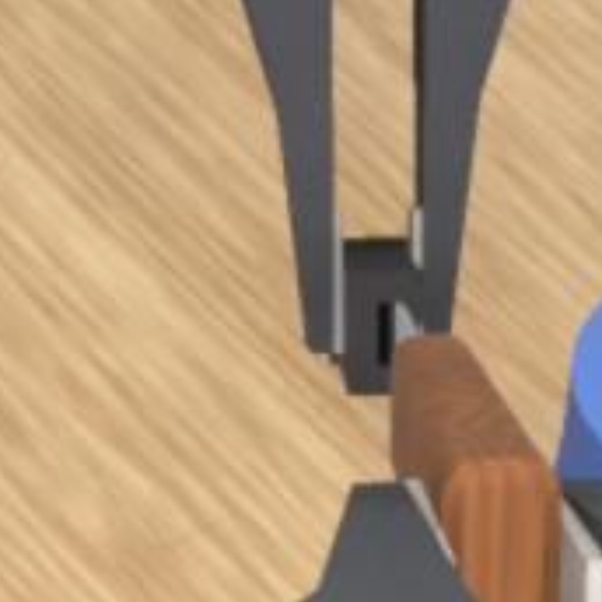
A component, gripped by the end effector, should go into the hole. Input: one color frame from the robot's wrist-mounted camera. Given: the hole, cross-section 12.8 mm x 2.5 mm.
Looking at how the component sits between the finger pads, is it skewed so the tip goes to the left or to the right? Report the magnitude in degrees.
Right, 1 deg
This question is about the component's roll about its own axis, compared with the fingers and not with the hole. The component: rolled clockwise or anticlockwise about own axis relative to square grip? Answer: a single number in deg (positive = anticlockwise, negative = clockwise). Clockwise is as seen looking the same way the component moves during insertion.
0
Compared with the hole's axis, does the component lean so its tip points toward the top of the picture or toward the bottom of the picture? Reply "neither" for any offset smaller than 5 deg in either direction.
neither
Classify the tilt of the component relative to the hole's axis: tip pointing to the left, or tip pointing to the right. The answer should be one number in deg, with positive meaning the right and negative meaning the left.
1
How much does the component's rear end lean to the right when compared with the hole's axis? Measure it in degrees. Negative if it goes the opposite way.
-1
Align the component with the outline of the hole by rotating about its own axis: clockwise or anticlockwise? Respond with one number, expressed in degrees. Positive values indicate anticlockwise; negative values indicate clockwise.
0
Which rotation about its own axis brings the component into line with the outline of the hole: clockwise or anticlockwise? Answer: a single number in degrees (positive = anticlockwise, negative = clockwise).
0
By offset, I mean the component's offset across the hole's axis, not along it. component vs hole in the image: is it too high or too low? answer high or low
high
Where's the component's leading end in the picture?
(398, 333)
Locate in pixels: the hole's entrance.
(384, 333)
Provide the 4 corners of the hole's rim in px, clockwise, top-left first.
(378, 302), (390, 301), (390, 365), (377, 365)
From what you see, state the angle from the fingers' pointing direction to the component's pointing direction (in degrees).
1 deg
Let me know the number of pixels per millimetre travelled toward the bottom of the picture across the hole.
5.0
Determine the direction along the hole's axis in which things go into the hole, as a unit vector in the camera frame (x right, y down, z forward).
[0.02, -0.26, 0.96]
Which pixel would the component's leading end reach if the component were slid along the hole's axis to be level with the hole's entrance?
(390, 319)
